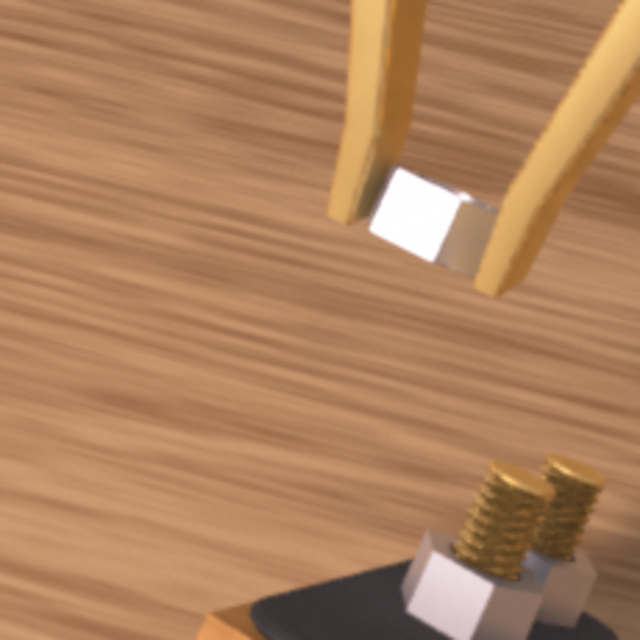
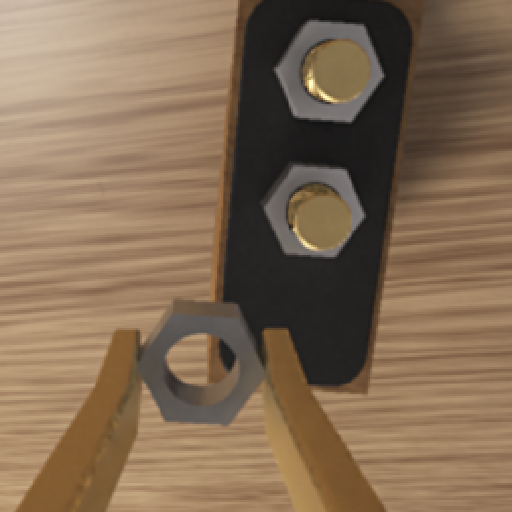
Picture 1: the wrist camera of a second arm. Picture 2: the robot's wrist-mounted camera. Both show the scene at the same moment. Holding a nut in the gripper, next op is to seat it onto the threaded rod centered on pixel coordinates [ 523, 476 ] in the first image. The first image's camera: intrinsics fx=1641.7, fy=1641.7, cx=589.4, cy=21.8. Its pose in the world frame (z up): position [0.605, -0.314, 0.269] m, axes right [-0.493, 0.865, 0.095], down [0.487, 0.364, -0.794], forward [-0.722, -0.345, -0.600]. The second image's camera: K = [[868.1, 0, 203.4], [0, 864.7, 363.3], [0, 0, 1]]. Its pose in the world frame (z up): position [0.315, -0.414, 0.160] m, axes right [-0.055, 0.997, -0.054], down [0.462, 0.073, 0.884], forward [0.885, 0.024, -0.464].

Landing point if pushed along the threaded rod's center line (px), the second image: (201, 314)
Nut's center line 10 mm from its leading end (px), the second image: (201, 370)
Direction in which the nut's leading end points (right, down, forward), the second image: [0.00, -0.31, 0.95]
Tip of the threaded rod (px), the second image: (323, 222)
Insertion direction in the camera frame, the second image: [0.00, -0.31, 0.95]
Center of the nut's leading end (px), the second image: (201, 352)
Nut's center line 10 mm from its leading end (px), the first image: (451, 192)
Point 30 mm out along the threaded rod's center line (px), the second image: (346, 250)
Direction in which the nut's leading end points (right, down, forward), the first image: [-0.41, 0.91, -0.07]

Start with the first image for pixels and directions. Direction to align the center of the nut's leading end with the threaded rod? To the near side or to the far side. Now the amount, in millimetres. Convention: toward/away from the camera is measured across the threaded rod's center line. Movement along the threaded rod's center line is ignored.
Far side, 12 mm
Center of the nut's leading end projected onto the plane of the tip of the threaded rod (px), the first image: (350, 414)
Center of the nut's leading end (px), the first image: (424, 251)

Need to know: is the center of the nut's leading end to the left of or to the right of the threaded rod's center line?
Left

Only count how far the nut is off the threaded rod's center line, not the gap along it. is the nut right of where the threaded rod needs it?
no

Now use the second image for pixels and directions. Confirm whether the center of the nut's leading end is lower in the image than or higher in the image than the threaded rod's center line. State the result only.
Lower

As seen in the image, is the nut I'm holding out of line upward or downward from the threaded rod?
downward
